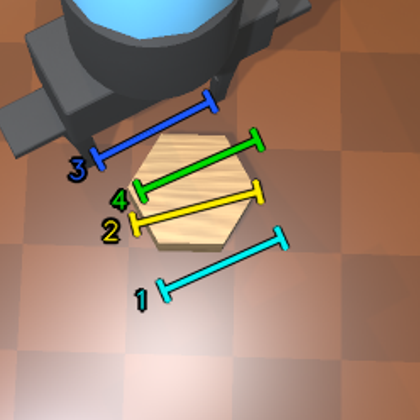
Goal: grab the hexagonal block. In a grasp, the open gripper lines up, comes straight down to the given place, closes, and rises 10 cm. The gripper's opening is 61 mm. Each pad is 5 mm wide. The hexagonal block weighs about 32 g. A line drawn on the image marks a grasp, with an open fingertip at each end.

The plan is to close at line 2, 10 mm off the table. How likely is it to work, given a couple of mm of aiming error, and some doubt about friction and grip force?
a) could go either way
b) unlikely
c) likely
c
